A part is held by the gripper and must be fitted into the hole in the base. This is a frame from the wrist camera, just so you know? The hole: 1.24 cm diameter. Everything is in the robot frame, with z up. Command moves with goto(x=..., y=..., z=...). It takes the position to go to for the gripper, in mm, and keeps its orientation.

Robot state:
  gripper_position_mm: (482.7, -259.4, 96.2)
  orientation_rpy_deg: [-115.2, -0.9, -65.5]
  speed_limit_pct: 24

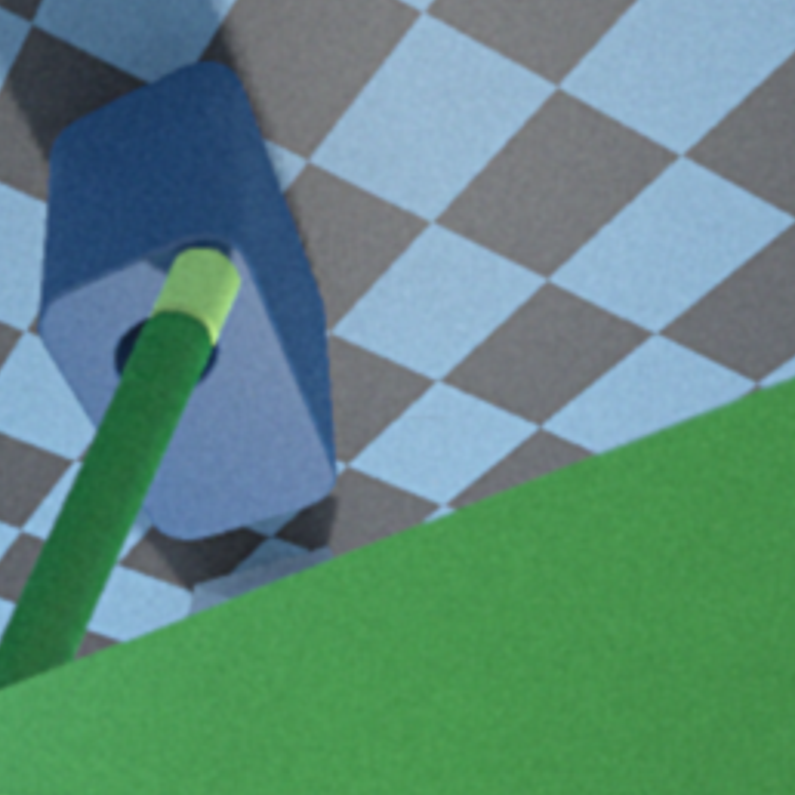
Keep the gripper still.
goto(x=482.7, y=-259.4, z=96.2)
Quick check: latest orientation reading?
[-115.2, -0.9, -65.5]
